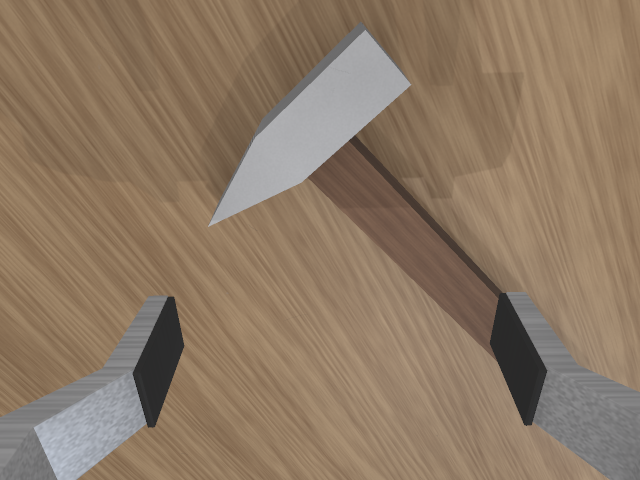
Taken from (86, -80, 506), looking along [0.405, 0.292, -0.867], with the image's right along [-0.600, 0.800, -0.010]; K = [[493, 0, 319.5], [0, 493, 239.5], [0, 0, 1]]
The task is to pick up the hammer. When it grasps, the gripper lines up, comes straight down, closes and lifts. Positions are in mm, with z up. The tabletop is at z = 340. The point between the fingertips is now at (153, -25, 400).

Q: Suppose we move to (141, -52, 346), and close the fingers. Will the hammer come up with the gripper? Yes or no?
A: Yes

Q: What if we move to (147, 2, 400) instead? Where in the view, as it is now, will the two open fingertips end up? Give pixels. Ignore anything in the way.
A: (272, 353) and (574, 351)

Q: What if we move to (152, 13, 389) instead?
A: (296, 354) and (570, 352)

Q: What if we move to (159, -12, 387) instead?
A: (218, 327) and (496, 324)

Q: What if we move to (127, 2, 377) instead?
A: (316, 261) and (594, 258)
